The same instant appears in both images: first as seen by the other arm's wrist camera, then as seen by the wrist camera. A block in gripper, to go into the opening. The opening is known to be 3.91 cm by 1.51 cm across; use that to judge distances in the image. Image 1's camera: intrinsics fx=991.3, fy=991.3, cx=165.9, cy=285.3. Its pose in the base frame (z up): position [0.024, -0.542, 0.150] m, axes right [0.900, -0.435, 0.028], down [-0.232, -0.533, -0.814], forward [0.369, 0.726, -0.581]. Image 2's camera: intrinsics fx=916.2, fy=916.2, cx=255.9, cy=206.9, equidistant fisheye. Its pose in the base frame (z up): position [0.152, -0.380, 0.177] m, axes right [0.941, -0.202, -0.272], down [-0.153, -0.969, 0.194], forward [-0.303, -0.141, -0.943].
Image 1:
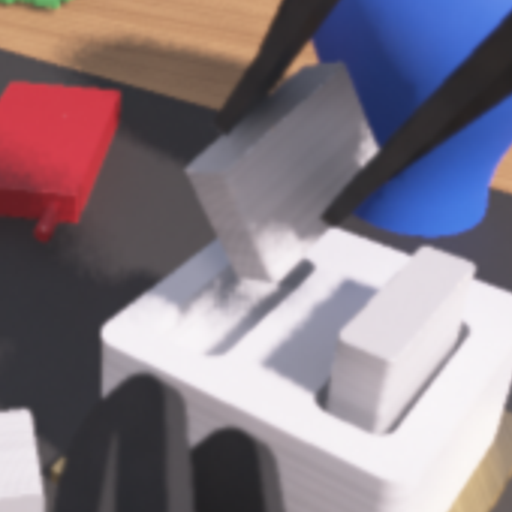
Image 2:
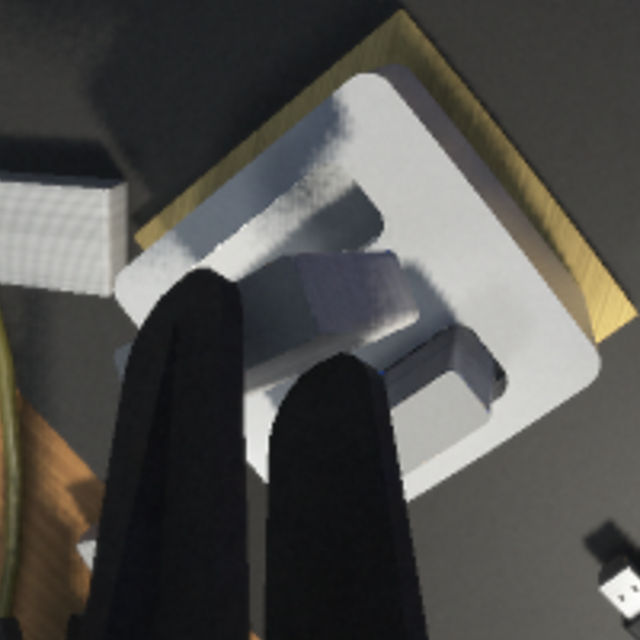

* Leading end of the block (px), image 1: [313, 223]
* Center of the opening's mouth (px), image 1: [240, 295]
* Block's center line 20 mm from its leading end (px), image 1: [272, 129]
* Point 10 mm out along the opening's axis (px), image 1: [244, 252]
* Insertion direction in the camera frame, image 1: [-0.03, 0.81, 0.58]
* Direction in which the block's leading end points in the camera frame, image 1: [0.42, 0.78, 0.47]
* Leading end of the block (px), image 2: [314, 329]
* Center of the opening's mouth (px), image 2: [271, 262]
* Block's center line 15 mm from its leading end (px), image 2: [246, 339]
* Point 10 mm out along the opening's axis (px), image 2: [255, 279]
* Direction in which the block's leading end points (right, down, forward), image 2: [0.64, 0.02, 0.77]
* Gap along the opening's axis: 18.0 mm
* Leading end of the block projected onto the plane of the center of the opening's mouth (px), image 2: [337, 294]
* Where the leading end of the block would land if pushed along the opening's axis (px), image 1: [302, 302]

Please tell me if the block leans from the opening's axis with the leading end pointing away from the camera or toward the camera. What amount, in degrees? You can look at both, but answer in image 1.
0°

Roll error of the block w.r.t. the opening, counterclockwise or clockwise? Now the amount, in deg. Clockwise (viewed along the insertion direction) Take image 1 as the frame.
Clockwise, 9°

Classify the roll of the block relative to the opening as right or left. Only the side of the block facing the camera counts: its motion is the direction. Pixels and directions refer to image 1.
Left

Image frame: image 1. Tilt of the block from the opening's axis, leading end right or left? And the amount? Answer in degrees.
Right, 27°

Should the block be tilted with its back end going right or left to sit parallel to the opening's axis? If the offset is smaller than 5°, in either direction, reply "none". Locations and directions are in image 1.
Right

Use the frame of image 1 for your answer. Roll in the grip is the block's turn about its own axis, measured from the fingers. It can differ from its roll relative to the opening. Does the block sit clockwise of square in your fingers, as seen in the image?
Yes

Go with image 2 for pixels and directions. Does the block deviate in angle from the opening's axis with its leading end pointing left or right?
Right

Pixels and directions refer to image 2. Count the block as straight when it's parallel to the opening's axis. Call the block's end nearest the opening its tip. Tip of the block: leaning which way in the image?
Right

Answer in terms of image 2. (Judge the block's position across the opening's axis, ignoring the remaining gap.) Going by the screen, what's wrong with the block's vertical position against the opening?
It's low

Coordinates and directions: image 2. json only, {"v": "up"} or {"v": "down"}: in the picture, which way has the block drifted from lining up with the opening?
{"v": "down"}
